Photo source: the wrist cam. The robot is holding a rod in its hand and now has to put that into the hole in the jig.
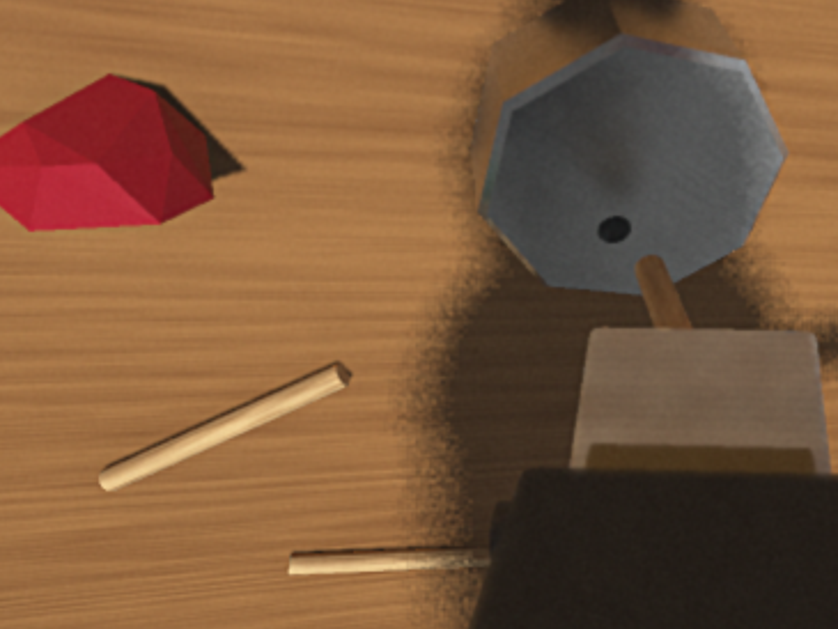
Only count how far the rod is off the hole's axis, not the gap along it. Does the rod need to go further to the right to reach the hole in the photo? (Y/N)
N
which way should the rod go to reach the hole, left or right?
left
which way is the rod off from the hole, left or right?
right
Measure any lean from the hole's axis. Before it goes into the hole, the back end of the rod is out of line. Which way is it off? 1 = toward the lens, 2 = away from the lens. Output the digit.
1
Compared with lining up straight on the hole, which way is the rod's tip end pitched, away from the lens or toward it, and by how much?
Away from the lens, 6°
